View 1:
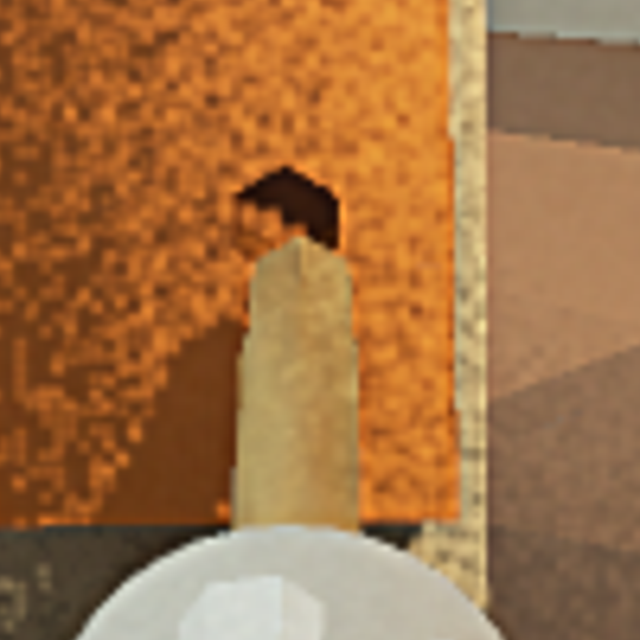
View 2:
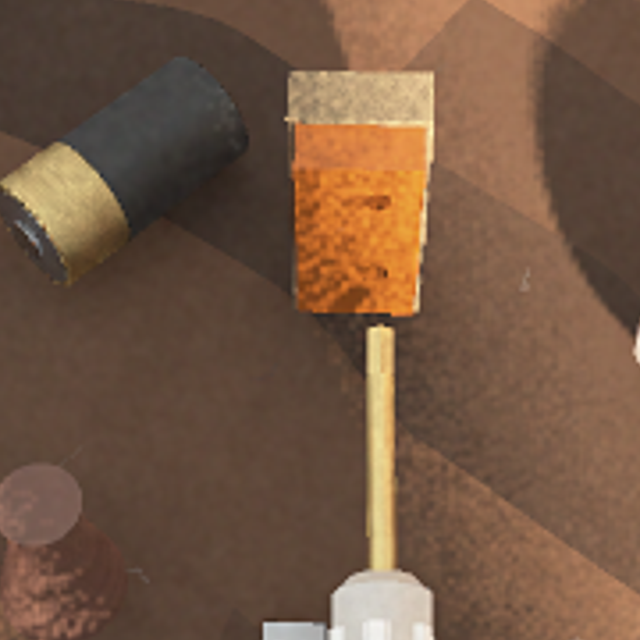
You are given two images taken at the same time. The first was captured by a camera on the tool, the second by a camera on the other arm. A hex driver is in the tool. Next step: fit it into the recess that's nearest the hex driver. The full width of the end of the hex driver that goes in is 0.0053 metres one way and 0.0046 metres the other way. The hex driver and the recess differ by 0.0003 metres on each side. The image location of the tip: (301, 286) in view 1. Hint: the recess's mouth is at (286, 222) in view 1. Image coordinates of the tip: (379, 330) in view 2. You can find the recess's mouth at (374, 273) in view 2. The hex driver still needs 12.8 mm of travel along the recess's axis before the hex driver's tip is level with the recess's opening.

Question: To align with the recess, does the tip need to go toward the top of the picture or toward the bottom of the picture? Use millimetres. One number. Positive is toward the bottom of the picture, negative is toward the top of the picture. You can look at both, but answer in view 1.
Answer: 0

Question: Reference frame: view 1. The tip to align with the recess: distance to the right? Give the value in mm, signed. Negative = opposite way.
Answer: -1

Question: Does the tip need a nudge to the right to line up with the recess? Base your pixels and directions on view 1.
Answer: no

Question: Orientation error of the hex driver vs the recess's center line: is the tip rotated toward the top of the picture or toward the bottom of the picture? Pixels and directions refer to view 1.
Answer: up

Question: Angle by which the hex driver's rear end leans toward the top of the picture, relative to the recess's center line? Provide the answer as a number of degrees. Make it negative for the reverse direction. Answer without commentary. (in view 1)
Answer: -5

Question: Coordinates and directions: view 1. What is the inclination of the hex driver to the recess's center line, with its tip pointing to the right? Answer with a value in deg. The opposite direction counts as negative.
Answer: -1
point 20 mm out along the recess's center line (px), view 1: (271, 322)
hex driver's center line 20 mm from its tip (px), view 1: (298, 438)
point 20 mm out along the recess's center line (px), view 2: (373, 363)
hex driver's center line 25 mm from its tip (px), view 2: (380, 453)
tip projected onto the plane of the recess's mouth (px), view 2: (380, 273)
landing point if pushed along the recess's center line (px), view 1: (309, 224)

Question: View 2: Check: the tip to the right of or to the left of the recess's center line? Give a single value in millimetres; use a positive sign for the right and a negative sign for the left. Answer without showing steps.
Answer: 1

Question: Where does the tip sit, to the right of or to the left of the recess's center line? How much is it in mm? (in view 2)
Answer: 1 mm right
